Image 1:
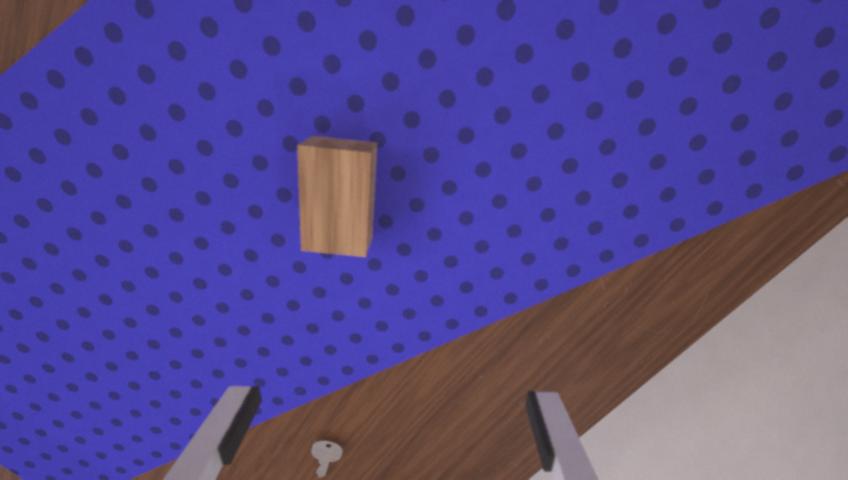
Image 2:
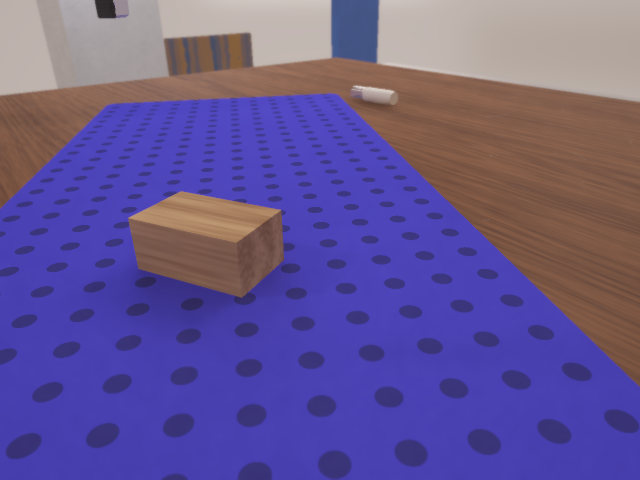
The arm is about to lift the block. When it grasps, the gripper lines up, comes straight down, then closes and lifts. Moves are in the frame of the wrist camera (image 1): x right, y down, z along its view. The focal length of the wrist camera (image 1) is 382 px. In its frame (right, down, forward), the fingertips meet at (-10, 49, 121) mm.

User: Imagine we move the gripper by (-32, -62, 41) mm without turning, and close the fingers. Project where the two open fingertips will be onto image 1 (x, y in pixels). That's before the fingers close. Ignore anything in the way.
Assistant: (226, 208) and (423, 211)

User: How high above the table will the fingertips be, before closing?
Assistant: 24 mm

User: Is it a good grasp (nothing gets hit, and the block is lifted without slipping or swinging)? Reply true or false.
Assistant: false

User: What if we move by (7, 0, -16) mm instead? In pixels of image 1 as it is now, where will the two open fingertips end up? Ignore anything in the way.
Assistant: (261, 415) and (565, 421)

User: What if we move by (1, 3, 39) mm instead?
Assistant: (303, 361) and (503, 365)
